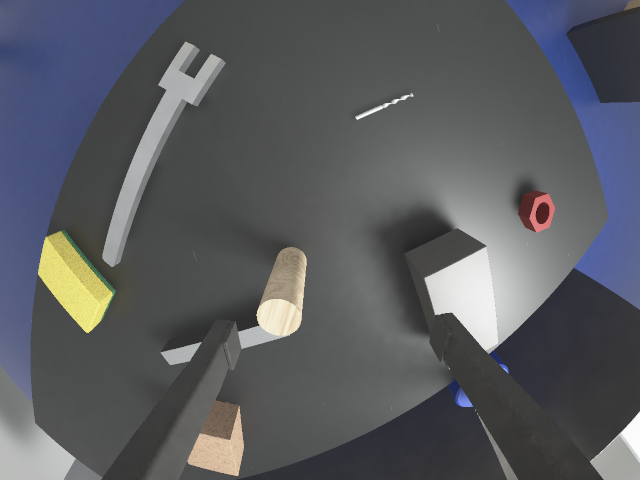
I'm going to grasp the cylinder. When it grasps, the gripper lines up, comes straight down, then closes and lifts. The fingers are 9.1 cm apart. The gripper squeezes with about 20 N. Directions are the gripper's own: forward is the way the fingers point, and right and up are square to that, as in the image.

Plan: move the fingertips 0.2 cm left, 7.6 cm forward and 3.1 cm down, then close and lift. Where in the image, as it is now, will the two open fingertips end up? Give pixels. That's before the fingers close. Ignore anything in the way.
[267, 306] and [387, 303]

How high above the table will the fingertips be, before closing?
5.8 cm

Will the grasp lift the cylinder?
No.

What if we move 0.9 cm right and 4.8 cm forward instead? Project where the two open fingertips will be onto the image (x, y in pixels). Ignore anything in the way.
[272, 287] and [416, 282]

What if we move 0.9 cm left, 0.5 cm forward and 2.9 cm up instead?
[212, 274] and [419, 271]

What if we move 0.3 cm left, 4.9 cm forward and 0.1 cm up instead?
[253, 285] and [399, 282]

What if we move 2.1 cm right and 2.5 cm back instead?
[276, 374] and [491, 354]

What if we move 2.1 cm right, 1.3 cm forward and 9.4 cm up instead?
[276, 116] and [480, 127]

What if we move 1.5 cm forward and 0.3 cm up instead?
[245, 312] and [422, 307]

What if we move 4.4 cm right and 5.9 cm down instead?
[332, 411] and [472, 391]
